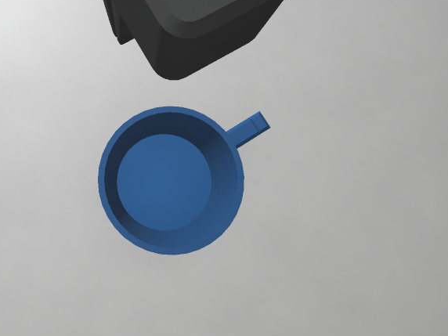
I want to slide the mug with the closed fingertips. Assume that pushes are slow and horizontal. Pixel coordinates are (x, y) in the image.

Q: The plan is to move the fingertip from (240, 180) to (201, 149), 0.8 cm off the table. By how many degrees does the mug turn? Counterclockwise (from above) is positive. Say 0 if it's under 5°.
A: 29
